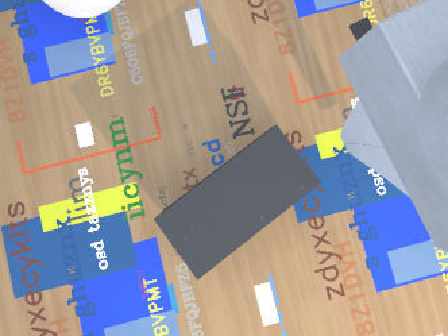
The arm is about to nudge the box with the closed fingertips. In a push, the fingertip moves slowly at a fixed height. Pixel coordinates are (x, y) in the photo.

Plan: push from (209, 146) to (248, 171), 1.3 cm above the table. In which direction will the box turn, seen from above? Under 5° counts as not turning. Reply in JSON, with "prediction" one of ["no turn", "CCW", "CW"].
{"prediction": "CW"}
